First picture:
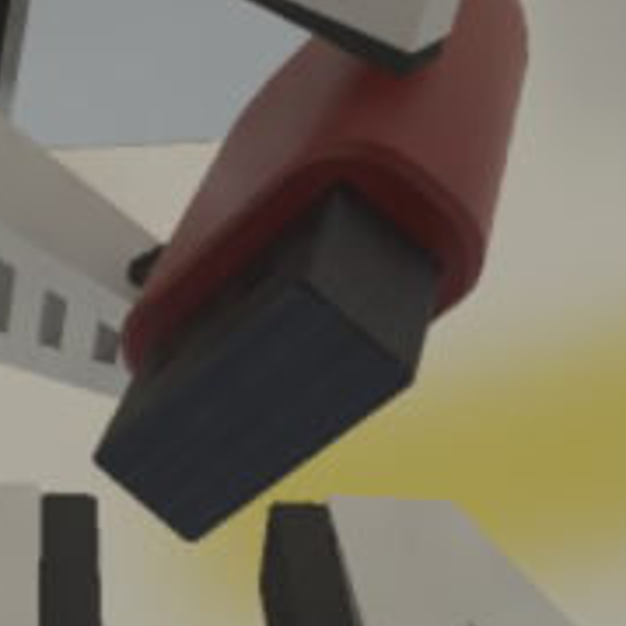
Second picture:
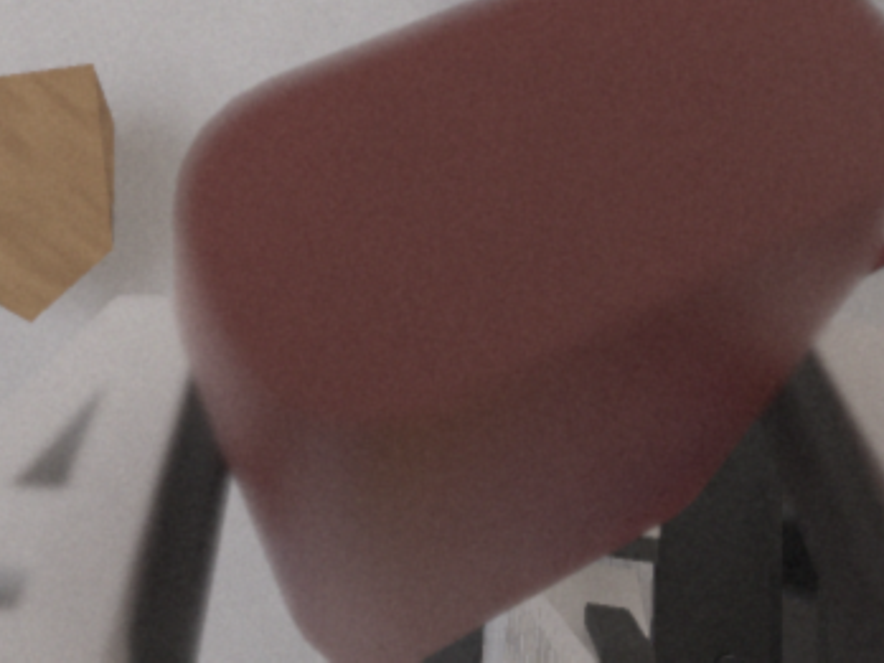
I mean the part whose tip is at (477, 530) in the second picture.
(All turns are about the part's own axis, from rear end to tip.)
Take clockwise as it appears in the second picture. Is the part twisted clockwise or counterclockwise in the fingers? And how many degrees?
counterclockwise, 28°

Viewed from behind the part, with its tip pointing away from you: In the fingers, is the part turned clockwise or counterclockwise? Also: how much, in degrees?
counterclockwise, 28°
